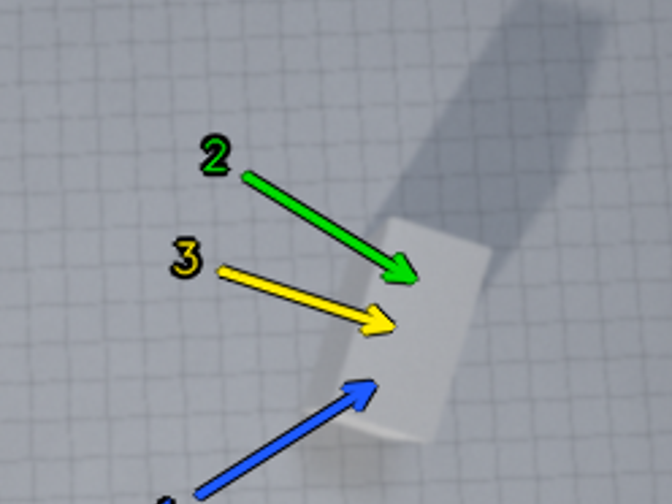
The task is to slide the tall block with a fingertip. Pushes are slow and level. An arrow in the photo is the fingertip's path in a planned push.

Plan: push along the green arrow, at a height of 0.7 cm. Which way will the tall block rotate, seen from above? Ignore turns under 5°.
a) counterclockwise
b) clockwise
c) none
b
